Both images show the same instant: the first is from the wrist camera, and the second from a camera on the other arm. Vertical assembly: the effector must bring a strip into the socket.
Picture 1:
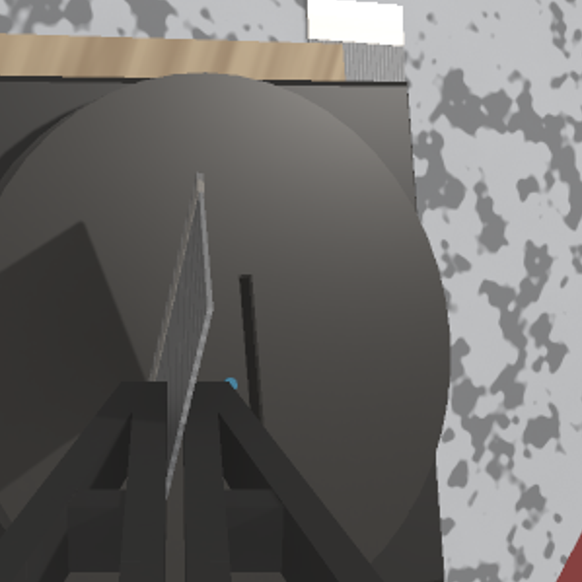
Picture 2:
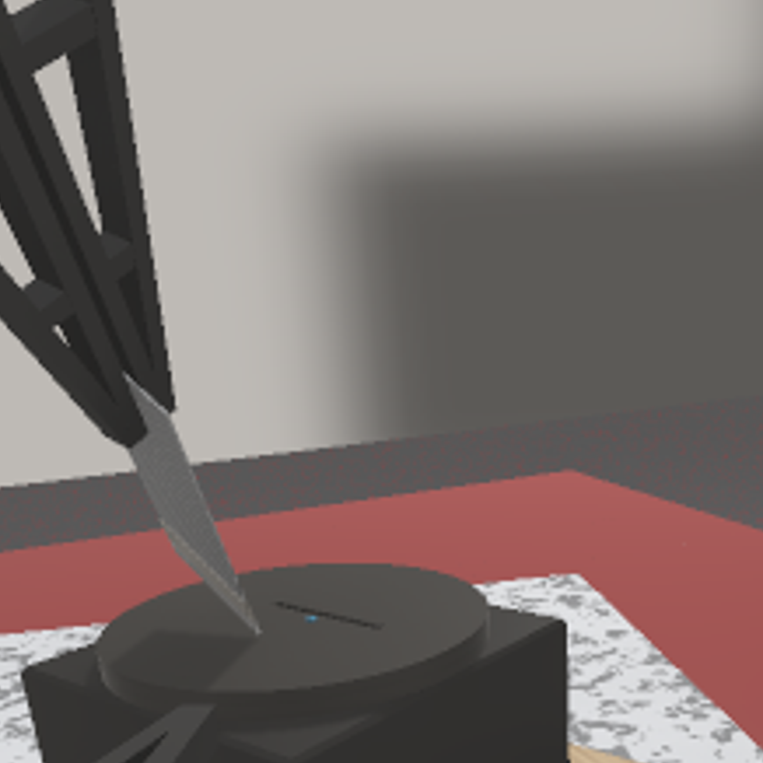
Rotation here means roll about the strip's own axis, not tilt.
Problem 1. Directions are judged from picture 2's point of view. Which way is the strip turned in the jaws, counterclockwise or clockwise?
Clockwise

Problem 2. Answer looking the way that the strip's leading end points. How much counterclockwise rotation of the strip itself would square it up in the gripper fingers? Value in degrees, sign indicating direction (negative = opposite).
12
